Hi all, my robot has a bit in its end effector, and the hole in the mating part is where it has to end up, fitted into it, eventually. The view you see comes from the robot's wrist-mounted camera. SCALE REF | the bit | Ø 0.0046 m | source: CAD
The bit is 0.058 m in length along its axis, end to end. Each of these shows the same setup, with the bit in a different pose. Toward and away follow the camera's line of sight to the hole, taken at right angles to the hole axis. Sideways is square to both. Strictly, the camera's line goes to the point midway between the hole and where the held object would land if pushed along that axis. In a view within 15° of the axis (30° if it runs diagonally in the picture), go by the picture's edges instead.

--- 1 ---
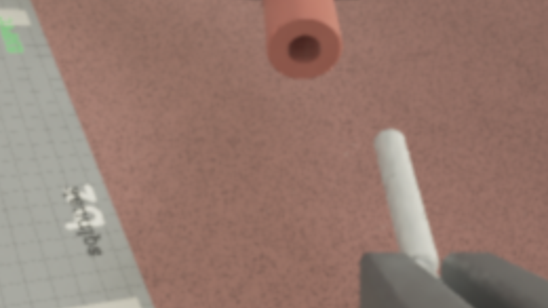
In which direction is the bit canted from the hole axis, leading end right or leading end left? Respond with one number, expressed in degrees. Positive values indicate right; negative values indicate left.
0

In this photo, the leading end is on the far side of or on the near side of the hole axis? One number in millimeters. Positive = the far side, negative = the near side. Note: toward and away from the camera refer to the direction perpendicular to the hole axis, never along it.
3.0

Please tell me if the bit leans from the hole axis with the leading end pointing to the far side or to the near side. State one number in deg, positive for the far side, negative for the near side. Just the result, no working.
0

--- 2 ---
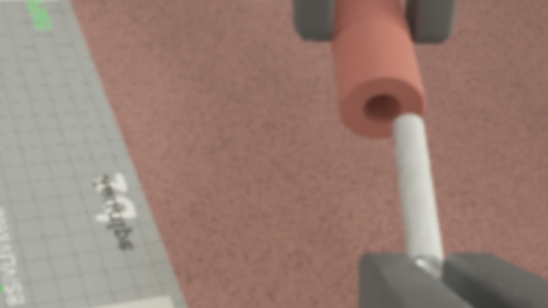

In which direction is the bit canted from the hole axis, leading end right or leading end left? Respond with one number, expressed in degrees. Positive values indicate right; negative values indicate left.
3

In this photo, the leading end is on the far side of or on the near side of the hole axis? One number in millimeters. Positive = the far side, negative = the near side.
-0.7

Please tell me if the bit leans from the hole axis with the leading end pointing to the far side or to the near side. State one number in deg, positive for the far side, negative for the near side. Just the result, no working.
-3

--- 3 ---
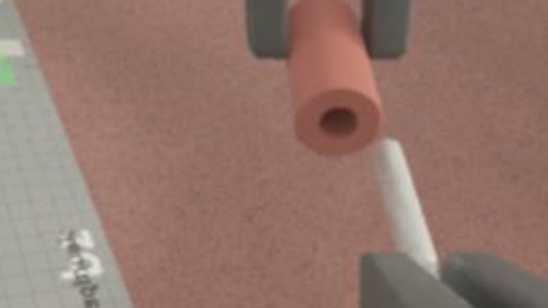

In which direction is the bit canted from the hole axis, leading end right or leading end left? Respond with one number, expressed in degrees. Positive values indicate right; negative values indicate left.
-1

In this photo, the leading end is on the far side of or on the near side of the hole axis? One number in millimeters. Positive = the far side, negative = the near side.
6.7

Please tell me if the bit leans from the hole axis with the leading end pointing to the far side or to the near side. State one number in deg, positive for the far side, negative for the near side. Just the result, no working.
3

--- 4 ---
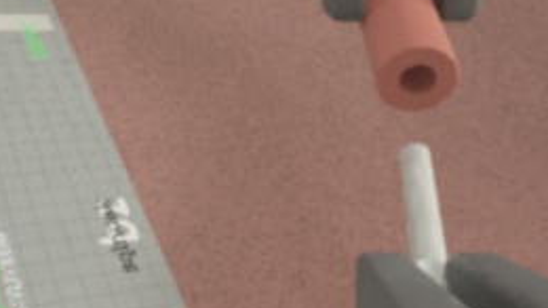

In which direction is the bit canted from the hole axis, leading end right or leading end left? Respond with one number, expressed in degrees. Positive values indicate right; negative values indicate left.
5

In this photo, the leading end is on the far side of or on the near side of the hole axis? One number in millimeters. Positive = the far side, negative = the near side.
4.8

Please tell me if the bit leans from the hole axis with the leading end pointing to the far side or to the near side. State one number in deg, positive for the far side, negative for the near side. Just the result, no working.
8

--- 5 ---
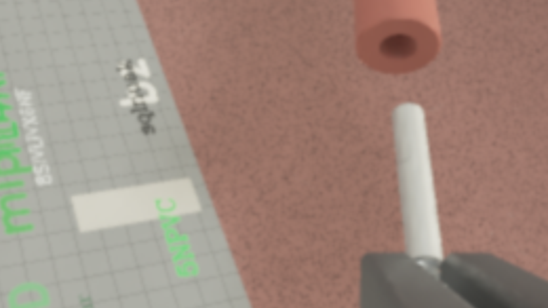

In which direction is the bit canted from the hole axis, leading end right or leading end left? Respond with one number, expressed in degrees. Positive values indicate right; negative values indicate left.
0

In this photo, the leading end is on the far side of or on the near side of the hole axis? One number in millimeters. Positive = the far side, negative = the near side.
-0.4

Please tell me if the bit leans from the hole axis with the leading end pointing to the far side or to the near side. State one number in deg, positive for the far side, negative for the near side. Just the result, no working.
0

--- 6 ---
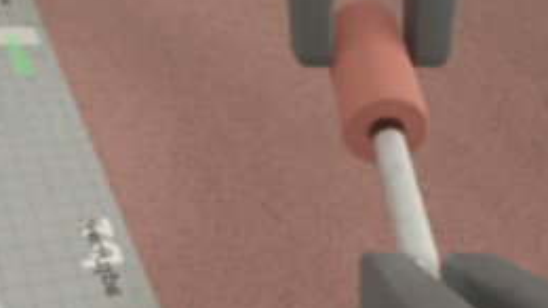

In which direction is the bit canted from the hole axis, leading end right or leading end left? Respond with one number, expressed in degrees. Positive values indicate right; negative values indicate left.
0

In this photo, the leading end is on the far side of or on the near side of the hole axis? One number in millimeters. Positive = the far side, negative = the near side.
0.0

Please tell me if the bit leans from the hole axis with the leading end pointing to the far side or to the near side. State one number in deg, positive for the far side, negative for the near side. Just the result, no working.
0
